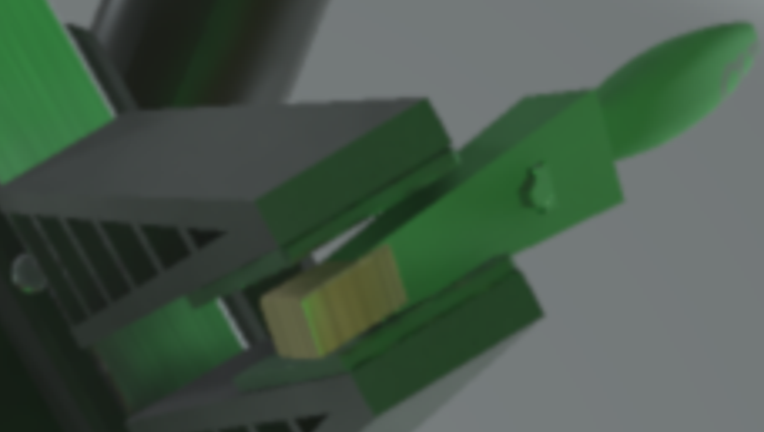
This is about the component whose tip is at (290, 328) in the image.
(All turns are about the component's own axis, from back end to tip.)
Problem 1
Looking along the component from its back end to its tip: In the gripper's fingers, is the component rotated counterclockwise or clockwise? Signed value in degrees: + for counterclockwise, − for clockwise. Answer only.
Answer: 17

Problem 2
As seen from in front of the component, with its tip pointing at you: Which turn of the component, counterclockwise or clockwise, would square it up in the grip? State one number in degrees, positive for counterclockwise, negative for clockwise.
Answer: 17

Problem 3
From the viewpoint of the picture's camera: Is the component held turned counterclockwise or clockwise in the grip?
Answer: Clockwise
